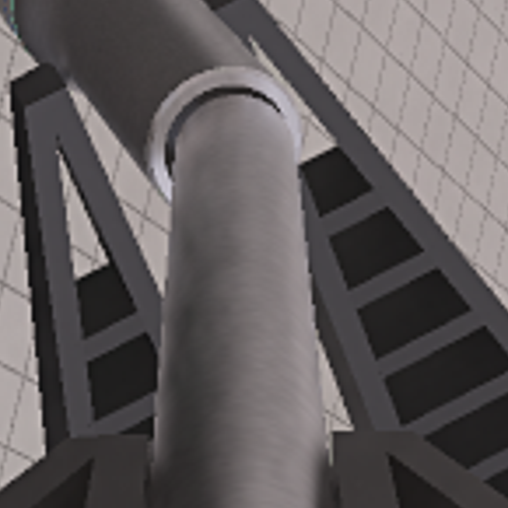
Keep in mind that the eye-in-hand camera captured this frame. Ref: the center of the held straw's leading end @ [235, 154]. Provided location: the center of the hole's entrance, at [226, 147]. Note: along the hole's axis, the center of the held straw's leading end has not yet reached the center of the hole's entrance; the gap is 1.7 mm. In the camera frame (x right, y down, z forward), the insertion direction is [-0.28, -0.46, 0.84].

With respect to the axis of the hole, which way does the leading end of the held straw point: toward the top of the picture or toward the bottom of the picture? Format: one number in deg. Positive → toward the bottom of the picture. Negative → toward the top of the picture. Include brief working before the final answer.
Leading end at [235, 154]
50 mm back along its center line: [238, 328]
If it were straight, that would be at [455, 414]
The difference has a component of 96.4 px toward the top of the picture
At about 13.94 px/mm, that's 96.4 / 13.94 = 6.9 mm
Its tail end leans asin(6.9 / 50) = 8° that way, so its leading end points toward the bottom of the picture
Answer: +8
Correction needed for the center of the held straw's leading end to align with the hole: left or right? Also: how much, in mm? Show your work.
Leading end at [235, 154], hole at [226, 147]
Gap along the axis ≈ 1.7 mm
Pushed straight in, it lands at [229, 147]
Its miss has a component of 2.5 px right
Scale that way ≈ 11.77 px/mm
Offset = 2.5 / 11.77 = 0.2 mm
Answer: left, 0.2 mm
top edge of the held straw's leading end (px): [235, 94]
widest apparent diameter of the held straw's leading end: 120 px
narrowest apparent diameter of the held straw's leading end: 118 px
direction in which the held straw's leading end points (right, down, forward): [0.00, -0.36, 0.93]
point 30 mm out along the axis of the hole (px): [345, 288]
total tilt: 18 deg
